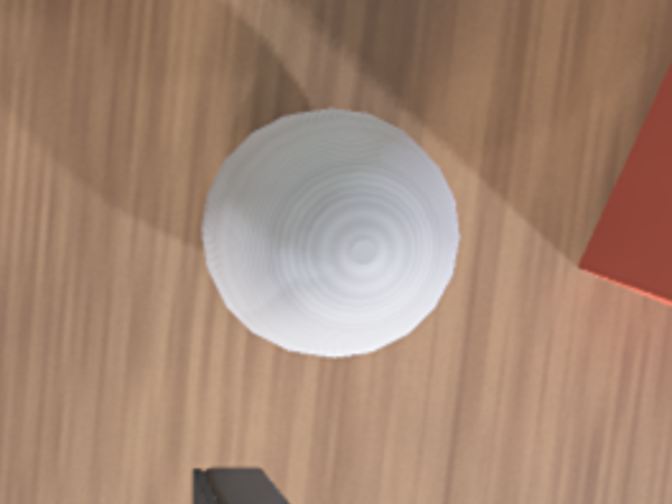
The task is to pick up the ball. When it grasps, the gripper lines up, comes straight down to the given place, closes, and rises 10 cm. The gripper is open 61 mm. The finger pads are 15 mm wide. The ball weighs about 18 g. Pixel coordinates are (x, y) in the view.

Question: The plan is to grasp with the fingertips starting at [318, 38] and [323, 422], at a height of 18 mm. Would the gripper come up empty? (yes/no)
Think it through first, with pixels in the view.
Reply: Way in: clear.
The fingers overlap it by 21 mm from their tips.
Width at the pads: 37 mm
Once gripped, the pads press on it head-on.
Weight: about 18 g
Center of mass: [326, 232], 1 mm horizontally from the middle of where it's gripped
The pads can hold that.
Answer: no
